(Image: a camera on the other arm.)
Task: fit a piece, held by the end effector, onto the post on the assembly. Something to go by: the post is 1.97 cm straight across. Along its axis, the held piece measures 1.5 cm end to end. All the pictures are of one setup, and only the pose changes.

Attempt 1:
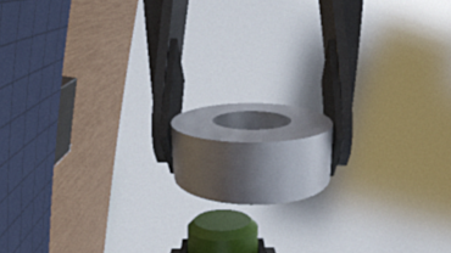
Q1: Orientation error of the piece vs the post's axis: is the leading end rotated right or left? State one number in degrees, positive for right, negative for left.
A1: 0.2
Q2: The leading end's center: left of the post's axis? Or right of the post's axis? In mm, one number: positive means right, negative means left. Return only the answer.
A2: 8.0
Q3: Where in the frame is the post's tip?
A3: (222, 219)

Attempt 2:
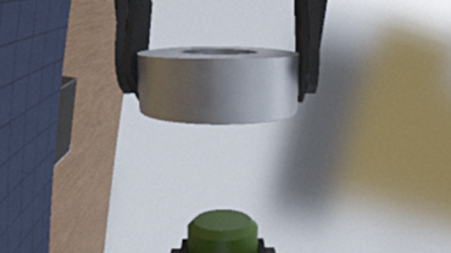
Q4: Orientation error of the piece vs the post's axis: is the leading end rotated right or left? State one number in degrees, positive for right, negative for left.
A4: -1.1
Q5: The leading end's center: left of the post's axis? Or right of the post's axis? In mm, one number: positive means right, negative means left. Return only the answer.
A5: -0.7
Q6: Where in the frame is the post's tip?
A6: (222, 219)
